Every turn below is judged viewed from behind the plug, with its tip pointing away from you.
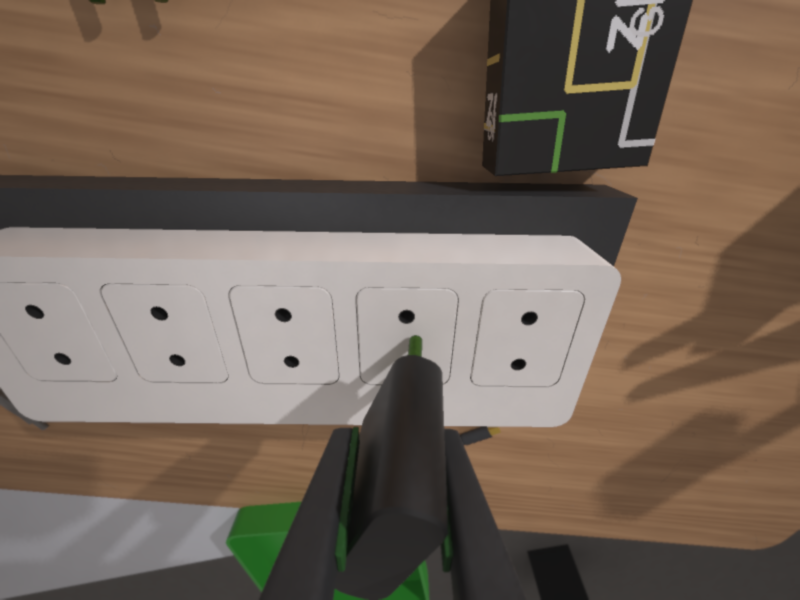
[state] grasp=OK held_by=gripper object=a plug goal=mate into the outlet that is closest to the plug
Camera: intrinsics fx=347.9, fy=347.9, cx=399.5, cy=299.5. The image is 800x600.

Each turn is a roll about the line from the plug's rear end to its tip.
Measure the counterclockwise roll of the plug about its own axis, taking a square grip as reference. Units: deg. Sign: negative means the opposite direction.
-22
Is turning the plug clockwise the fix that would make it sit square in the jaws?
No
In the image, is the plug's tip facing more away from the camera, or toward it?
Away
